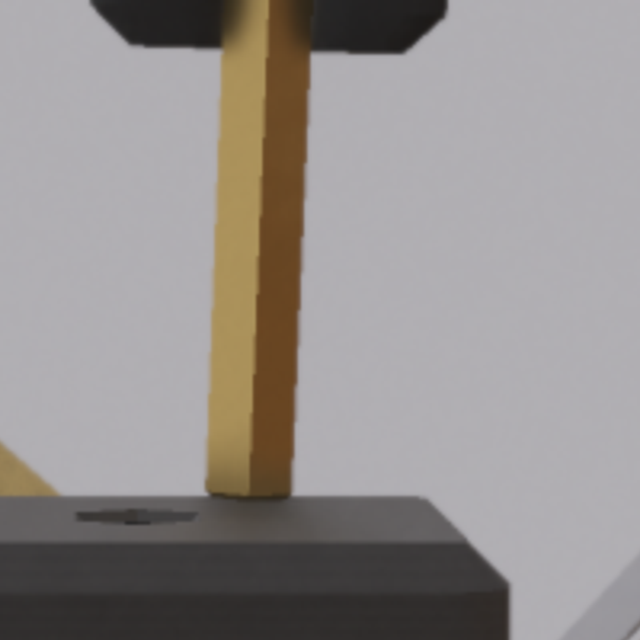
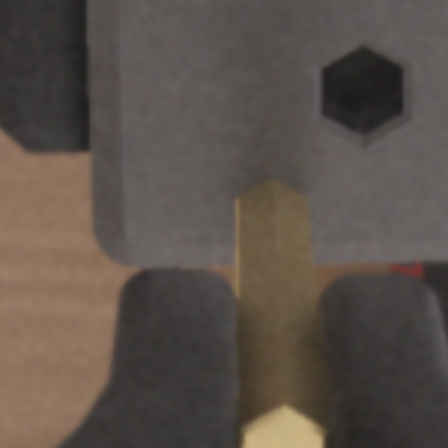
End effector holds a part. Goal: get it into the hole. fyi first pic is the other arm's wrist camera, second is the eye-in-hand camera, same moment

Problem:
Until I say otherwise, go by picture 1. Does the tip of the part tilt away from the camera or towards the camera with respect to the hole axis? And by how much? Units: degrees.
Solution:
Away, 1.0°

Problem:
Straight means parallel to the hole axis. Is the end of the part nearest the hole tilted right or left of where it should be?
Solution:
left

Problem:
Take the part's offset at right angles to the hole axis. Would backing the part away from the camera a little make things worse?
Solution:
Yes

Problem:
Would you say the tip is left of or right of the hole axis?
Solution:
Right

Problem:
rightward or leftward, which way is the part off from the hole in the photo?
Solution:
rightward
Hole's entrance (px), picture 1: [137, 516]
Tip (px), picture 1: [248, 495]
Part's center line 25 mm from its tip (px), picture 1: [267, 23]
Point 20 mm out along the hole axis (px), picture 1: [138, 122]
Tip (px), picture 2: [271, 215]
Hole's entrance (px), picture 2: [363, 93]
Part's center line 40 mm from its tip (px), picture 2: [280, 416]
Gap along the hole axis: 0.2 mm
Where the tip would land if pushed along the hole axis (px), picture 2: [271, 214]
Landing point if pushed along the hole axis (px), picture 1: [248, 500]

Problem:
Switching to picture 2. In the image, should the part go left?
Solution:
No
